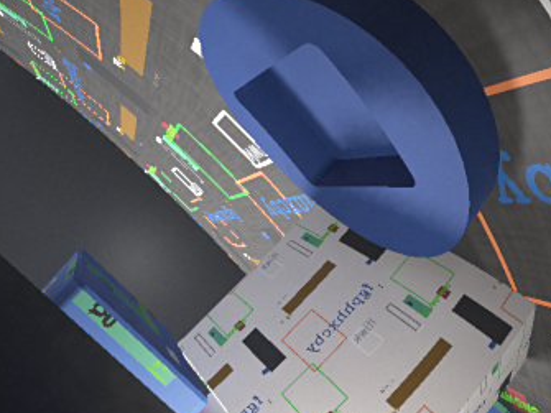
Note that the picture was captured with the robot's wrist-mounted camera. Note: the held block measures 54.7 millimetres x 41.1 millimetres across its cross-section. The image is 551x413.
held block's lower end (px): [136, 311]
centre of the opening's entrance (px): [314, 129]
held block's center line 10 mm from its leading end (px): [109, 337]
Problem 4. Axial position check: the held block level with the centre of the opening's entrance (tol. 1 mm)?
no
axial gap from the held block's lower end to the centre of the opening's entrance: 71.6 mm
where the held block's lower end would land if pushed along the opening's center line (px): [314, 129]
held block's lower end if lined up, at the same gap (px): [135, 310]
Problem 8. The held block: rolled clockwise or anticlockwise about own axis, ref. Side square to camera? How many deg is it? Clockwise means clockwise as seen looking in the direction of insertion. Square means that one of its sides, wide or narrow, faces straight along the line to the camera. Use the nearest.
clockwise, 15 degrees
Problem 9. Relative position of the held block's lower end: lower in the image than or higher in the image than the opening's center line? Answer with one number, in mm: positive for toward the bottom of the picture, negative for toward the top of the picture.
0.1
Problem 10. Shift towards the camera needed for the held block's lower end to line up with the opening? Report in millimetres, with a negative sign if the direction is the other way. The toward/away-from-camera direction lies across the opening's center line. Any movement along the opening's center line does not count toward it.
0.0
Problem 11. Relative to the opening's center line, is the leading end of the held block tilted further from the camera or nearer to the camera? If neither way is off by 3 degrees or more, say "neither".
neither
